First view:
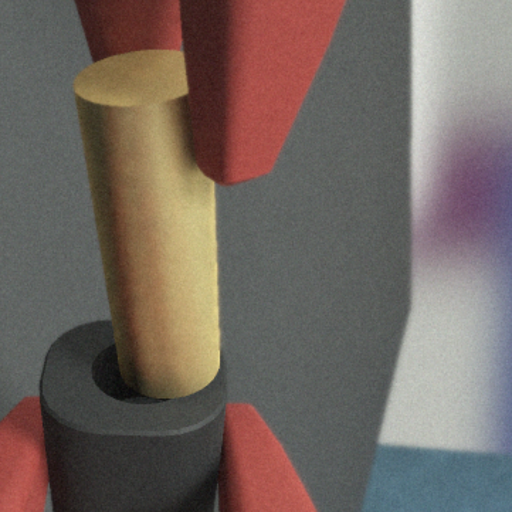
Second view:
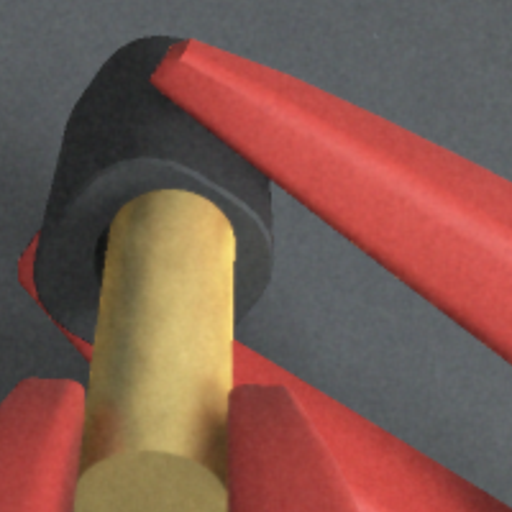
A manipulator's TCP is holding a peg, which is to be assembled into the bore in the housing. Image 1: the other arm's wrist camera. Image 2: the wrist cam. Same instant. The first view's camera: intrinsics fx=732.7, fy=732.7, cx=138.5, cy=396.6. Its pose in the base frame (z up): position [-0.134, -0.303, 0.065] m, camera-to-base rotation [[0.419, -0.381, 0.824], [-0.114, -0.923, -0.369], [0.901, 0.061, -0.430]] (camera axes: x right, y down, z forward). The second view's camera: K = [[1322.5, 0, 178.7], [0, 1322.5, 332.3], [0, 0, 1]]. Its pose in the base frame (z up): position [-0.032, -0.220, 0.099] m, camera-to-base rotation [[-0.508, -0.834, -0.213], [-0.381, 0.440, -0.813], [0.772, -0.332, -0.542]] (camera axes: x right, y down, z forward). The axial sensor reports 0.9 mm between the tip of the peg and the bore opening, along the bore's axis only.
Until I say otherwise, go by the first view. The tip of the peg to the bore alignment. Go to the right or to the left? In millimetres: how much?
left, 3.4 mm
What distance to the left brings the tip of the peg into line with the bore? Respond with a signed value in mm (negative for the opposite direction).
3.4
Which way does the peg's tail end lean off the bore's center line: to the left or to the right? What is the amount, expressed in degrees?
left, 6.0°
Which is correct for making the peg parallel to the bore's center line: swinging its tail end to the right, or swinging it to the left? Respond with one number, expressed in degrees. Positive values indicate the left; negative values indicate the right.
-6.0
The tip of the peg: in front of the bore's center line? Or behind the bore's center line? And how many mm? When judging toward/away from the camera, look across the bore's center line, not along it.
behind, 0.3 mm
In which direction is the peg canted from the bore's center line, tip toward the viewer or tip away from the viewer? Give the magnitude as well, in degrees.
away, 3.2°
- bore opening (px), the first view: (142, 369)
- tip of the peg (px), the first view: (169, 363)
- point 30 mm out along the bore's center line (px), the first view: (145, 142)
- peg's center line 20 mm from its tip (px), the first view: (156, 228)
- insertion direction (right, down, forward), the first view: [0.00, 0.74, 0.67]
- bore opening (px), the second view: (156, 262)
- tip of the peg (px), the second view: (171, 241)
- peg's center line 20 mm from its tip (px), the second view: (161, 372)
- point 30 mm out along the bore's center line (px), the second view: (140, 440)
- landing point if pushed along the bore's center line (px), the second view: (171, 237)
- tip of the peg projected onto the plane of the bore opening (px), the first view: (169, 368)
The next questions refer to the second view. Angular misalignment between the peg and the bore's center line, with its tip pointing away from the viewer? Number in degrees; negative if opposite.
-6.8
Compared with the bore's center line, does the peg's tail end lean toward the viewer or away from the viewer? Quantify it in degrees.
away, 6.8°
